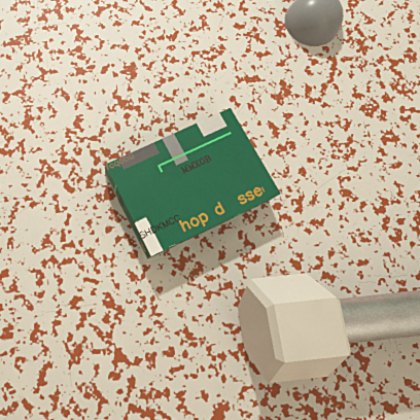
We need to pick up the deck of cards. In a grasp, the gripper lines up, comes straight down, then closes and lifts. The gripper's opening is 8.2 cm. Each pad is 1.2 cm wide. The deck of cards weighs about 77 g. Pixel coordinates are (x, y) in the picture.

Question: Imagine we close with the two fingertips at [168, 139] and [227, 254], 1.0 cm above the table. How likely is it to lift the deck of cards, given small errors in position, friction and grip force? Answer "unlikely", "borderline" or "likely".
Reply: borderline
